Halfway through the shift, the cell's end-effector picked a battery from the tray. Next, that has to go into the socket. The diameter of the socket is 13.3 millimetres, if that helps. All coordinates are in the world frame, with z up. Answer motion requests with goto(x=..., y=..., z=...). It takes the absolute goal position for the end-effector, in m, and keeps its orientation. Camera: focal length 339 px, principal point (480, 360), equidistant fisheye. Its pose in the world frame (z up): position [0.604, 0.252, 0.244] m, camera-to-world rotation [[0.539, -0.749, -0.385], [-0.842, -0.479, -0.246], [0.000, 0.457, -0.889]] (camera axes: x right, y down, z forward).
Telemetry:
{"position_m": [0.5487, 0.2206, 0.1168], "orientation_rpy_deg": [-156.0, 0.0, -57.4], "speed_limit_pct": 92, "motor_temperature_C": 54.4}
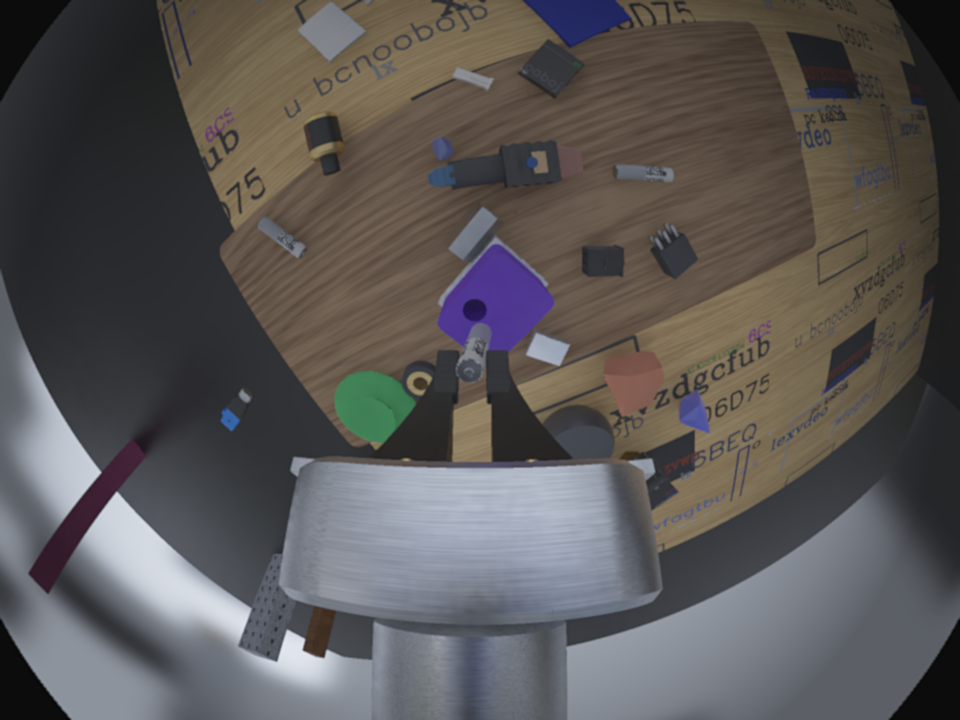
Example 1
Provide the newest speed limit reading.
92%
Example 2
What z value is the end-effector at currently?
0.1168
